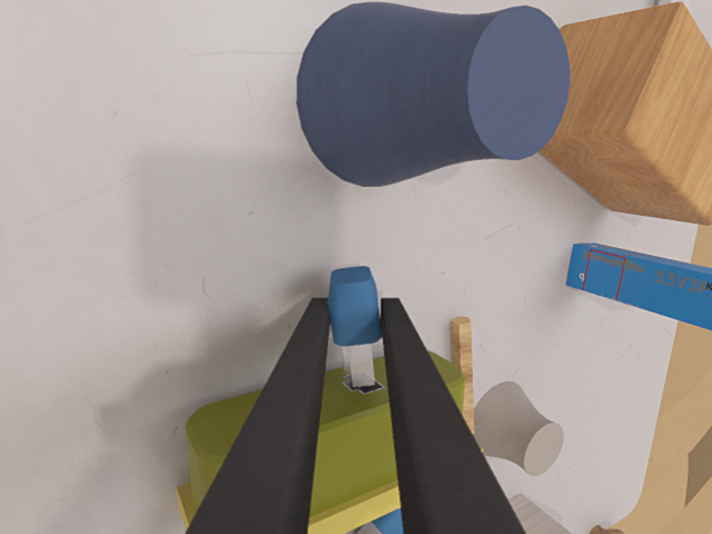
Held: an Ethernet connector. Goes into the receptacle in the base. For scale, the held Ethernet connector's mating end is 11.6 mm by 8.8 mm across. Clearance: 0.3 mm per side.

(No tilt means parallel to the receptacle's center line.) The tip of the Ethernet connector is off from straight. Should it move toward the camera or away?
toward
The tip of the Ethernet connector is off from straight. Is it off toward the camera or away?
away
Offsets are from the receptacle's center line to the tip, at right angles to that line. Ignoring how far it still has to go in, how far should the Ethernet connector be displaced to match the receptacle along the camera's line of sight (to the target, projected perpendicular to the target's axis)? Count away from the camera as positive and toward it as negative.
+3.7 mm
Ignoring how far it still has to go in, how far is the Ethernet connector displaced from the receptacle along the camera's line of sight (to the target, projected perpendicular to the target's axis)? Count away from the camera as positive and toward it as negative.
-3.7 mm
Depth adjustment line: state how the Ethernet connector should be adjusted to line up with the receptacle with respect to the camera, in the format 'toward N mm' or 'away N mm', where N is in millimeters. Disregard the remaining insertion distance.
away 3.7 mm
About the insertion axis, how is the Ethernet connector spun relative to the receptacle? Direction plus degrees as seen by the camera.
CW 30°
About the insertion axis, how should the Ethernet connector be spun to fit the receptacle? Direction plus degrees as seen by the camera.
CCW 30°
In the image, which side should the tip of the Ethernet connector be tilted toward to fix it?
Left
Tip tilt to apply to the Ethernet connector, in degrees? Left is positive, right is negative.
+7°
